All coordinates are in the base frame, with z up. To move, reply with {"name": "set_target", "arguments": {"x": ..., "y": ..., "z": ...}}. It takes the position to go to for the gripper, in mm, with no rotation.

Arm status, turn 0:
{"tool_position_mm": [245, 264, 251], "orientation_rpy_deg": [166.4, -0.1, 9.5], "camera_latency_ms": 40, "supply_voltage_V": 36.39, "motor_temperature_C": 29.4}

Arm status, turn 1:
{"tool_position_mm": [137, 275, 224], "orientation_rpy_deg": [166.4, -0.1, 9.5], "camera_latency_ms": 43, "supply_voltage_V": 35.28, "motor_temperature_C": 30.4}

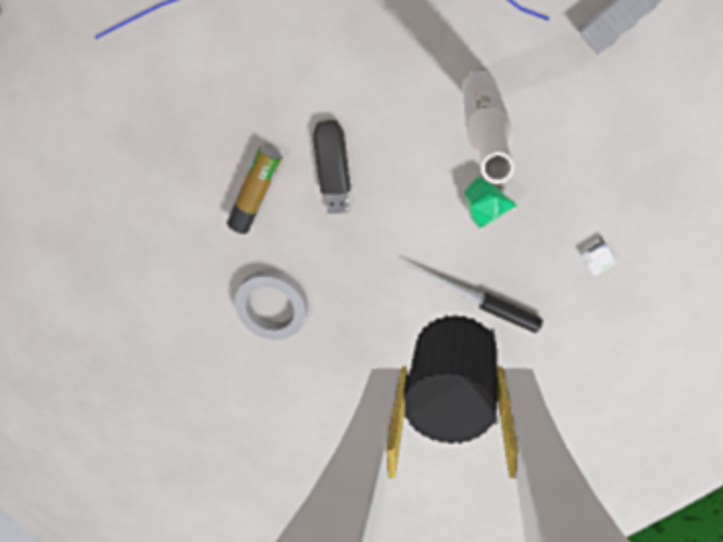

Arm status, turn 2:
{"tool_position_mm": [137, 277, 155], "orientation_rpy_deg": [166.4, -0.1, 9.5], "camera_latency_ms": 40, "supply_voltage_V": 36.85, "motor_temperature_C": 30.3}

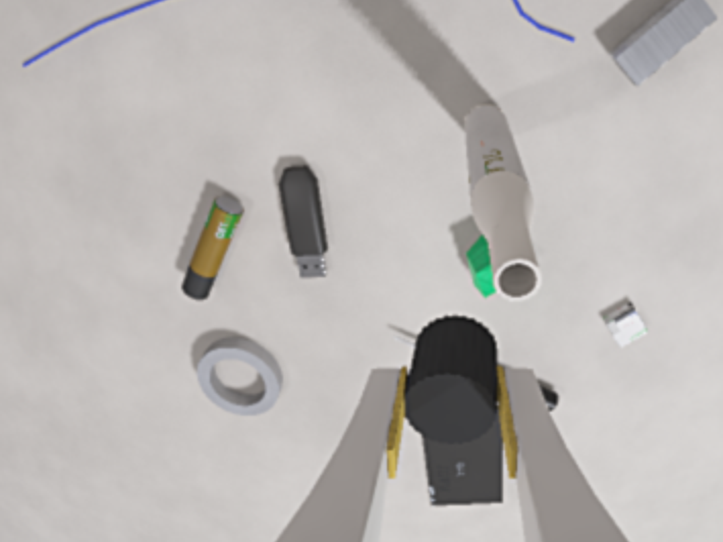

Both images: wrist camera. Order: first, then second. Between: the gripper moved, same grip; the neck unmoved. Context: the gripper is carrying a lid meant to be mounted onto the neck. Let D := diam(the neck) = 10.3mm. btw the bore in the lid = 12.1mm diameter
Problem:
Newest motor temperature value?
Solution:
30.3 C

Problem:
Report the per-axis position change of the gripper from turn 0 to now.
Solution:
[-108, 13, -96]

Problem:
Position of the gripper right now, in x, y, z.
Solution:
[137, 277, 155]
